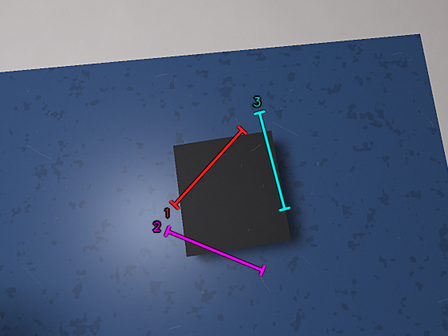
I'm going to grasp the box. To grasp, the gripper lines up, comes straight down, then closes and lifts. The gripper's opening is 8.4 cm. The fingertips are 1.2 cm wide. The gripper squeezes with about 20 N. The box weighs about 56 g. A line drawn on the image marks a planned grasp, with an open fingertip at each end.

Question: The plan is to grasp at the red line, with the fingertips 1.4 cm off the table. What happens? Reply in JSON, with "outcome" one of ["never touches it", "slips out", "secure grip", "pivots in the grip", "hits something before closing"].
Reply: {"outcome": "slips out"}
